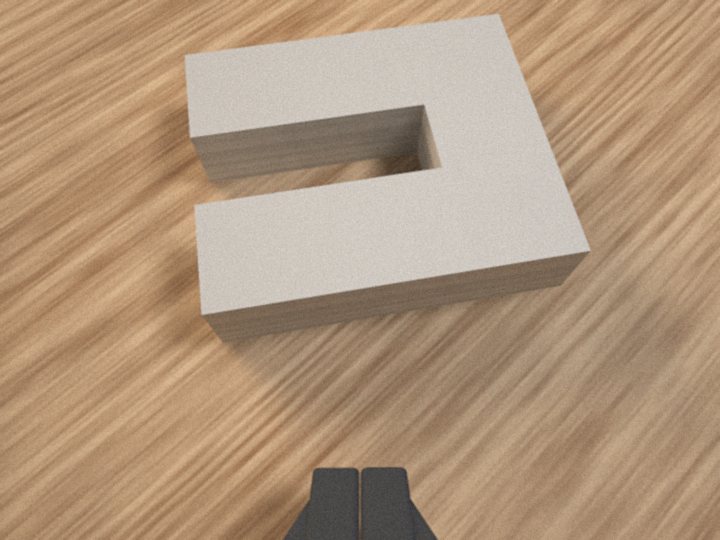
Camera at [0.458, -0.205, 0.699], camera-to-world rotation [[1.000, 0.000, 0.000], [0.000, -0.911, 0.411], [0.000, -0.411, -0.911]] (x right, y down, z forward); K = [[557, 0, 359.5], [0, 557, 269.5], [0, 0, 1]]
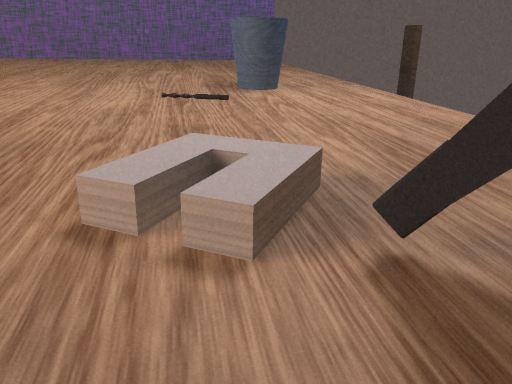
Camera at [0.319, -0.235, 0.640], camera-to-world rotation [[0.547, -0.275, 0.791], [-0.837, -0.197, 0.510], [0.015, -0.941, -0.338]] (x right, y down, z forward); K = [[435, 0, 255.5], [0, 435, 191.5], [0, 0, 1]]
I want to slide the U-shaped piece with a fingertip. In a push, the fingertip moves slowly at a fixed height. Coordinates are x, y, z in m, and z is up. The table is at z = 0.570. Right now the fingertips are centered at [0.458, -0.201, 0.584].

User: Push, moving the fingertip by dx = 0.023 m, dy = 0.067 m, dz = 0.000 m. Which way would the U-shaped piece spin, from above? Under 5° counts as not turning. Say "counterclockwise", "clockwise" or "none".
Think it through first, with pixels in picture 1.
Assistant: The push goes from [360, 499] to [454, 198].
In picture 1, it goes mostly up.
The center of mass is at [380, 166]. Projected to the push's height, it's at [381, 156].
The push's line passes right of the center of mass.
Pushing up, right of the center of mass, turns it counterclockwise.
Answer: counterclockwise

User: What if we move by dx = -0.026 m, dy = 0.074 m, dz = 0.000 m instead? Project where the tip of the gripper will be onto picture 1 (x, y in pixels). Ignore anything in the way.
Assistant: [255, 174]

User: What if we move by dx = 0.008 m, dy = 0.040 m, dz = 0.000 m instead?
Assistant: [395, 302]

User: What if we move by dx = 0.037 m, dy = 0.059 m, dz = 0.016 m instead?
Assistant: [540, 187]

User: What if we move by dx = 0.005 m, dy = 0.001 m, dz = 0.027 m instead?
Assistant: [396, 483]

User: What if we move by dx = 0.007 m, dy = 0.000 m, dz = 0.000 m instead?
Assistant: [398, 499]
